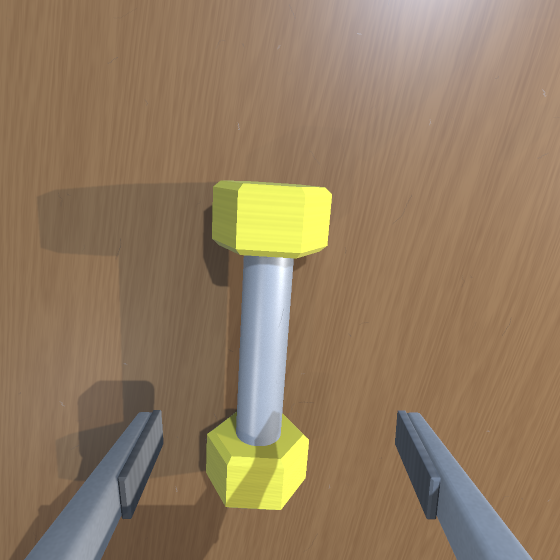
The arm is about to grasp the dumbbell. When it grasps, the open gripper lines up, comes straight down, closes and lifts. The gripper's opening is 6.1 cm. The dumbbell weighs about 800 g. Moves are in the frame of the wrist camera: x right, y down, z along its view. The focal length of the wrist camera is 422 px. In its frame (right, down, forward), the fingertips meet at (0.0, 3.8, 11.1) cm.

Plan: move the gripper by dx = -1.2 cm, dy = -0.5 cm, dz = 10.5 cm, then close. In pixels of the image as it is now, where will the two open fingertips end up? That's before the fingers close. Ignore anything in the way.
(196, 345) and (316, 345)

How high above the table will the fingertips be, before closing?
2.3 cm

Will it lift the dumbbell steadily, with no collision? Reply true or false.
true
